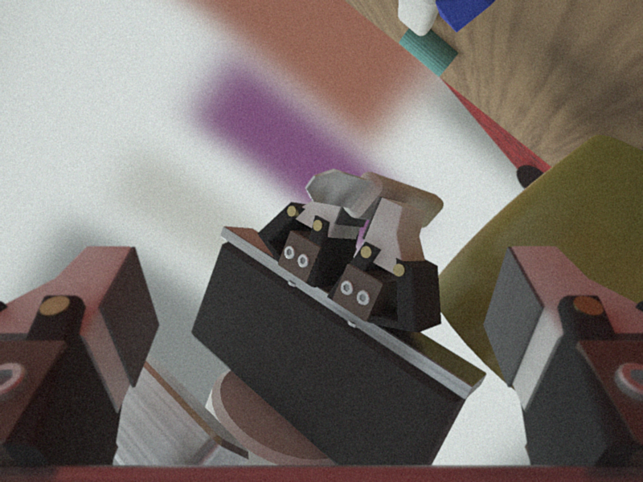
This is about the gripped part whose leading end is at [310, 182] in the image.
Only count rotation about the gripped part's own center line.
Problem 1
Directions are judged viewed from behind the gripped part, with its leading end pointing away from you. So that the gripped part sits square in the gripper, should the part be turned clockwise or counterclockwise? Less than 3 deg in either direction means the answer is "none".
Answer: Clockwise
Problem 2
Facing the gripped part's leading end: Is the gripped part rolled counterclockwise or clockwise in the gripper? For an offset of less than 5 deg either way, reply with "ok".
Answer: Clockwise
